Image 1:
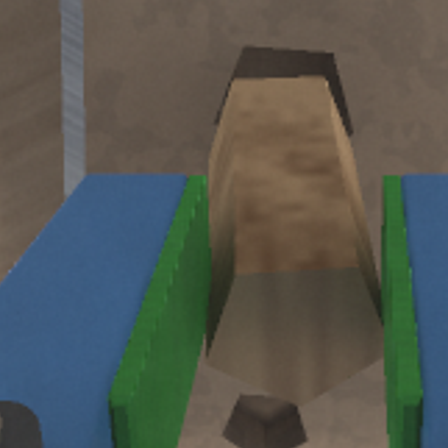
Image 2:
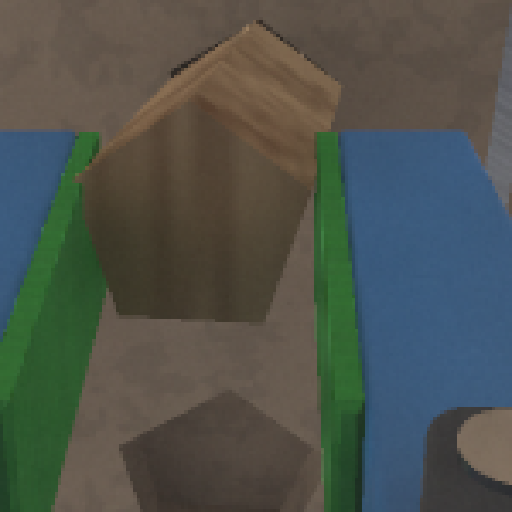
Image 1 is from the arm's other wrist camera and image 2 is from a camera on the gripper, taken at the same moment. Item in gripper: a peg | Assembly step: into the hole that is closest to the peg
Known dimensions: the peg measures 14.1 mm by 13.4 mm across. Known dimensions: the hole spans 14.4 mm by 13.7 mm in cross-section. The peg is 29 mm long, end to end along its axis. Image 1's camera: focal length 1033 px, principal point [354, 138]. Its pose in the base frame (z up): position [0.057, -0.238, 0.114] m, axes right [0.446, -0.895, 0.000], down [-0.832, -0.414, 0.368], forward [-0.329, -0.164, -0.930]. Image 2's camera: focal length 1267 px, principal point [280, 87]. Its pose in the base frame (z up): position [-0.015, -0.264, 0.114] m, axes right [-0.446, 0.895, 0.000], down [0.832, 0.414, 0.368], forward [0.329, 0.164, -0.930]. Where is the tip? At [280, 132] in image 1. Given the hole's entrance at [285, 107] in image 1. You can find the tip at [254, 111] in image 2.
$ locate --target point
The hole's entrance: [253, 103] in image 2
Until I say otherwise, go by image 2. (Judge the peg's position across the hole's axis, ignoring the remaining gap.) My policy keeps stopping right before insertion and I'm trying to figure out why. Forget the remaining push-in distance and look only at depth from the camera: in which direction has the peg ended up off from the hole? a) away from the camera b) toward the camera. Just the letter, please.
b
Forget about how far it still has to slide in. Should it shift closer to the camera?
No
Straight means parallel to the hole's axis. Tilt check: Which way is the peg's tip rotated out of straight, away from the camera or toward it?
The tip is rotated 9.2° away from the camera.
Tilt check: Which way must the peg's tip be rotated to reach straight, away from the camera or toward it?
The tip must be rotated 9.2° toward the camera.
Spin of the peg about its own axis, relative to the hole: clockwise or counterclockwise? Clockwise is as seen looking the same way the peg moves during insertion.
counterclockwise
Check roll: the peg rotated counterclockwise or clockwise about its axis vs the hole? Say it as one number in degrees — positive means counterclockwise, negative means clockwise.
4.7
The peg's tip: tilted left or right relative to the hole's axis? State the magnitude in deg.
6.7° right
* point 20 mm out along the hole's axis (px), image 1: [270, 188]
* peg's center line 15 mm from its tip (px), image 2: [226, 159]
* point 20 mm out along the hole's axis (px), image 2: [247, 212]
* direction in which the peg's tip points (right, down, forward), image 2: [0.11, -0.21, 0.97]
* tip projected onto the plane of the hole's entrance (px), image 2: [255, 91]
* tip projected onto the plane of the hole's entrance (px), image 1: [283, 117]
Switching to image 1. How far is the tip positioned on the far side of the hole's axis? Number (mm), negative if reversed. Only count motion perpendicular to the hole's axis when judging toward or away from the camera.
1
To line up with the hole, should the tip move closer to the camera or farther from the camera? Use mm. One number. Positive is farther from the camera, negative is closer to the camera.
-1
